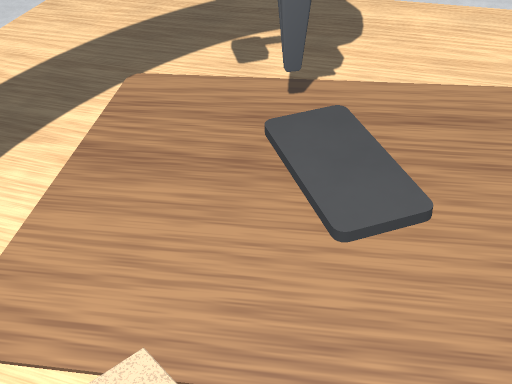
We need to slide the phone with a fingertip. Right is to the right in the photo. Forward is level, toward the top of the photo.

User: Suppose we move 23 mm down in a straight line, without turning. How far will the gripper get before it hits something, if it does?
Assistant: All the way
